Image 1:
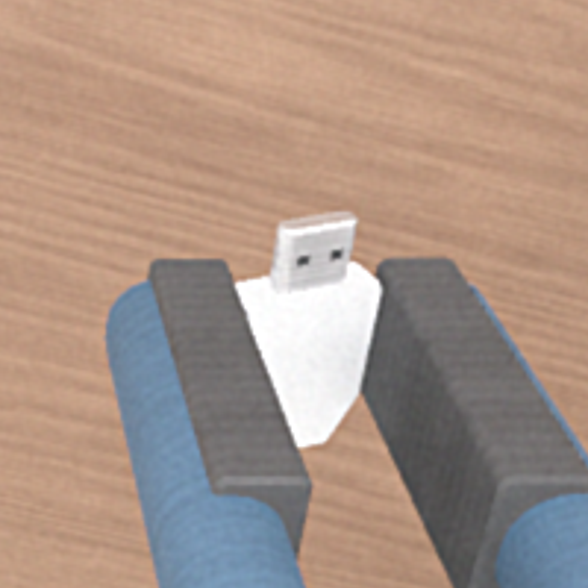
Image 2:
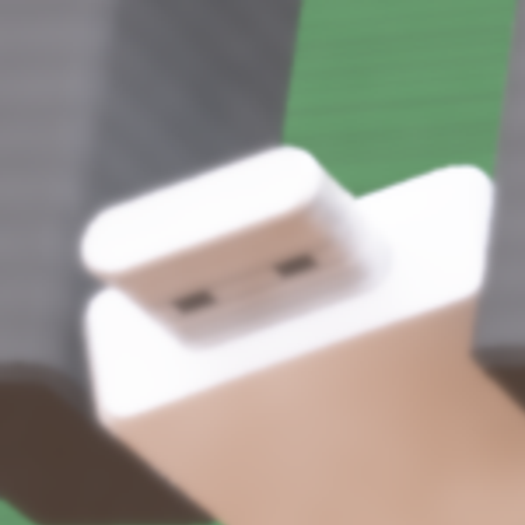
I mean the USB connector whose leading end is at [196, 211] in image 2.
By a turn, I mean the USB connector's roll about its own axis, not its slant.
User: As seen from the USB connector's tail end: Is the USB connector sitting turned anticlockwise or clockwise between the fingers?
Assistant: clockwise

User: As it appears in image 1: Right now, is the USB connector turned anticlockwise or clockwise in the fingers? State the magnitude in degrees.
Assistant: anticlockwise, 18.3°

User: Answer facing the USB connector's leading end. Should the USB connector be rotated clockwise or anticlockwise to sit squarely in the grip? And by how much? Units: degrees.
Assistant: clockwise, 18.3°

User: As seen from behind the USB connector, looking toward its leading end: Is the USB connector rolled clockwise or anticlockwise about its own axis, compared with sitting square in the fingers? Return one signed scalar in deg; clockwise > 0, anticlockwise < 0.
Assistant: 18.3
